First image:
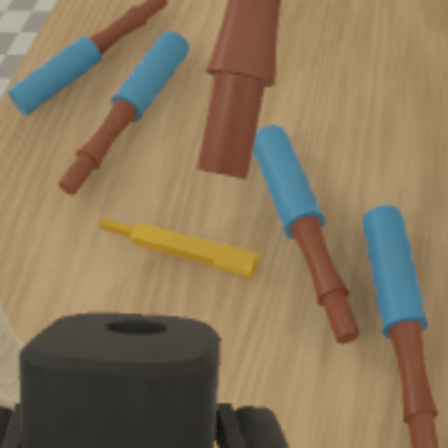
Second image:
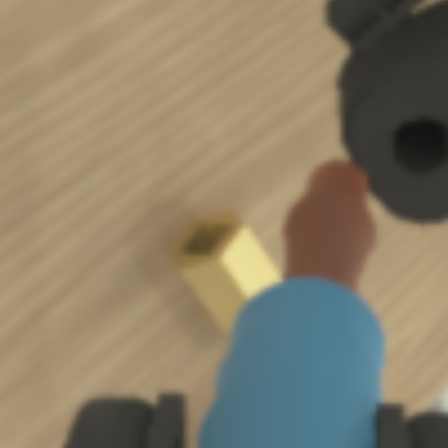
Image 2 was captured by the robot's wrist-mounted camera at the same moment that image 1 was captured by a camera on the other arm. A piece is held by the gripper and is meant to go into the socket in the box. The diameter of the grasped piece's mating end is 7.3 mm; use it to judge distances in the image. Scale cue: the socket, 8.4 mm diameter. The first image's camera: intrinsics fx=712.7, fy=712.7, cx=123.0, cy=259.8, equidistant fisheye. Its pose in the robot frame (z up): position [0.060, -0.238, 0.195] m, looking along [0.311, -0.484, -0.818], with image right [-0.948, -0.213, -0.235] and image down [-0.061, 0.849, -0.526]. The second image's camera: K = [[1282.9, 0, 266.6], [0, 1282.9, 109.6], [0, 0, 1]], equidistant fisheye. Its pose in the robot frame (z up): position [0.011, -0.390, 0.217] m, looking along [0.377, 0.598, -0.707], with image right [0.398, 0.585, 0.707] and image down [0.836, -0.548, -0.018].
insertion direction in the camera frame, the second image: [0.01, -0.42, 0.91]
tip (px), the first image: (221, 174)
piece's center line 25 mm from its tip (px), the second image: (321, 274)
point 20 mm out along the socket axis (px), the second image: (437, 219)
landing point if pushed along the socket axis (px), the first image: (216, 318)
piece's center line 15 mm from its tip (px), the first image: (241, 71)
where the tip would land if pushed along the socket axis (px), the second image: (332, 113)

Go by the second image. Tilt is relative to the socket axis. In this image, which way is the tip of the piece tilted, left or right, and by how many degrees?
Right, 5 degrees

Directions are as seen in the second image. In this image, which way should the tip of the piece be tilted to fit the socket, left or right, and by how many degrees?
Left, 5 degrees
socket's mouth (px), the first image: (137, 327)
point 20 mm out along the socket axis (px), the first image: (140, 178)
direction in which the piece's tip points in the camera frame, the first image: [-0.19, 0.97, 0.14]
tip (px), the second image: (338, 187)

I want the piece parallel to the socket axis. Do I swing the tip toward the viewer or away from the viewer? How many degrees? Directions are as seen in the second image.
9° toward

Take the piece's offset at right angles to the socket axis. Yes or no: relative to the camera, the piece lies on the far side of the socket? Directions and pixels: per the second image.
No

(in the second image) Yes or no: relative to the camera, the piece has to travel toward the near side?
No
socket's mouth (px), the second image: (421, 146)

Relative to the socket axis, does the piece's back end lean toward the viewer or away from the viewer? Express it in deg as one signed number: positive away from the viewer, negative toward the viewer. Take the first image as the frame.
0

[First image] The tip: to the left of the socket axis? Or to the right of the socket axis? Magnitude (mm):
11.1 mm right
